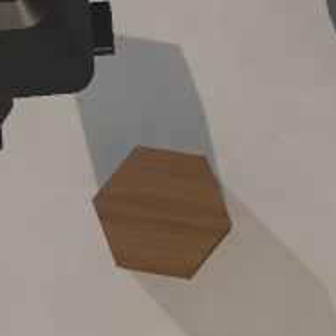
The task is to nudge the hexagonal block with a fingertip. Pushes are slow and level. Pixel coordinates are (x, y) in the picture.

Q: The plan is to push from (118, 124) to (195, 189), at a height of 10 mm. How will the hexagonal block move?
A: It slides, and turns clockwise by about 45° (seen from above).
